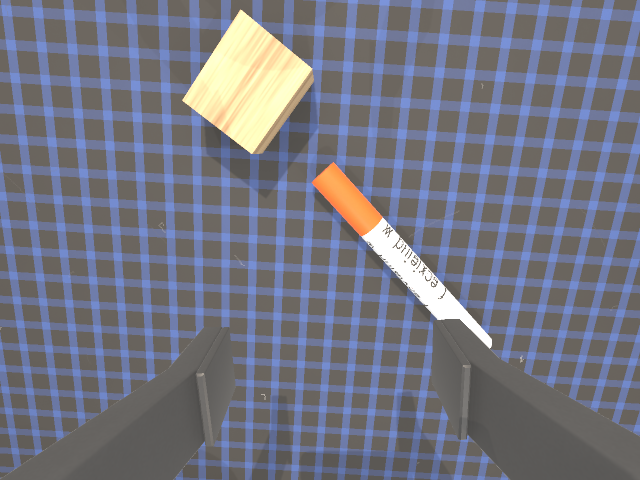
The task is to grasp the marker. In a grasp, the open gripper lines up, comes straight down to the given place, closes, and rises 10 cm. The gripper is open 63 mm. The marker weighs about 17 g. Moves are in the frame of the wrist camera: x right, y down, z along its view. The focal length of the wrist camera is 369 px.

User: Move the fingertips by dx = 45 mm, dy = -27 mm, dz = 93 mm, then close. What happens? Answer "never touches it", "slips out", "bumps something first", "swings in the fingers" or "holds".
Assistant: holds

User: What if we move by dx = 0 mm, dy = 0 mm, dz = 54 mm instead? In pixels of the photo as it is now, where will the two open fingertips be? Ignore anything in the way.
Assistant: [260, 320] and [396, 315]

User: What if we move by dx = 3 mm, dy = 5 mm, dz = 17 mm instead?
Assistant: [252, 356] and [426, 350]
